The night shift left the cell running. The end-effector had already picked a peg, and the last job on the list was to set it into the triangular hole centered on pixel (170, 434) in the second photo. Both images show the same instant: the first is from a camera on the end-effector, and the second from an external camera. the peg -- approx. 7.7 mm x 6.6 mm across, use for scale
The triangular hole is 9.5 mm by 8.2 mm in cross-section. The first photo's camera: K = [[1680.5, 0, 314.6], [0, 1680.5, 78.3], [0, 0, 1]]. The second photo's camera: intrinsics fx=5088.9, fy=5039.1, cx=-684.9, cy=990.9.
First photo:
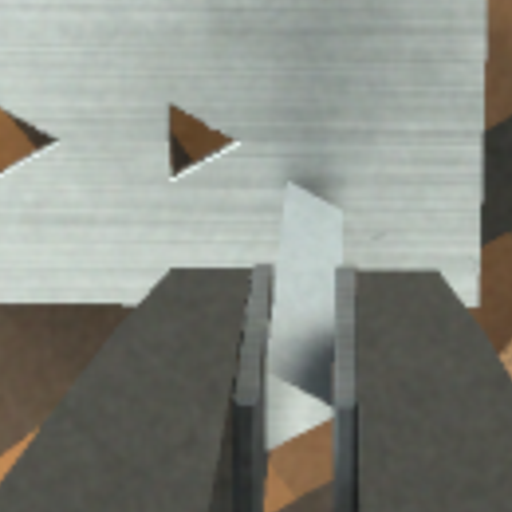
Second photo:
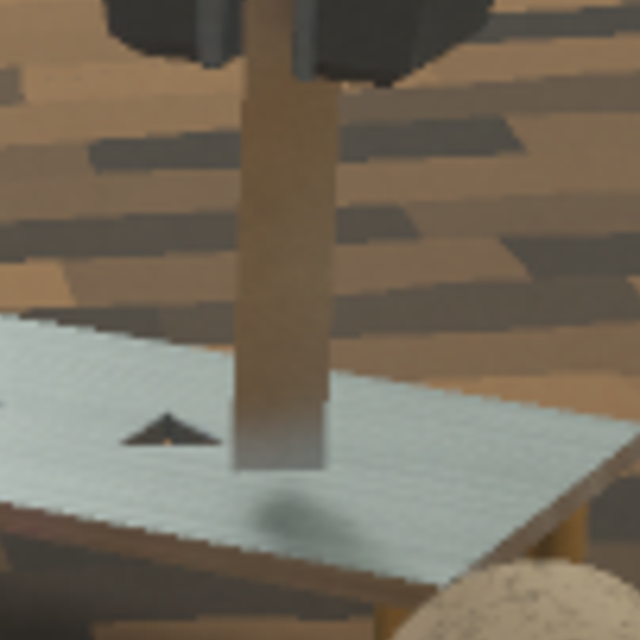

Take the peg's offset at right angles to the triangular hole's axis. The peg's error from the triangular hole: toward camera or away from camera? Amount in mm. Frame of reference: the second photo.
Toward camera, 12.8 mm.
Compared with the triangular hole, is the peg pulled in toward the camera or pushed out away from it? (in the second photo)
Pulled in
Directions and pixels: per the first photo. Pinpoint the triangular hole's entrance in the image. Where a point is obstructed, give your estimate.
x=192, y=142
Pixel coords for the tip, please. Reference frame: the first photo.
x=306, y=211
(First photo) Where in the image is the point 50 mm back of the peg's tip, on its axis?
x=292, y=389
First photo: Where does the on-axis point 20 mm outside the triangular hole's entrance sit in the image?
x=175, y=194
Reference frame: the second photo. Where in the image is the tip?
x=275, y=462
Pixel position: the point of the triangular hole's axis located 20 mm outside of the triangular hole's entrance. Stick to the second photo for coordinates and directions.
x=175, y=211
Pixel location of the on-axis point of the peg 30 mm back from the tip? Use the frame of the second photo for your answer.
x=288, y=113
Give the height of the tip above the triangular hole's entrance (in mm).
2.4 mm
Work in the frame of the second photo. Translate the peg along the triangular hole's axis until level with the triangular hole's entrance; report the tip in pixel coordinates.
x=274, y=489
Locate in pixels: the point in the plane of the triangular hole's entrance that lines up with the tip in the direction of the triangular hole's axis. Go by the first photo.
x=306, y=204
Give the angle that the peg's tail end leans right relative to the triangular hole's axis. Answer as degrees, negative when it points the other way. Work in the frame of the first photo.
0
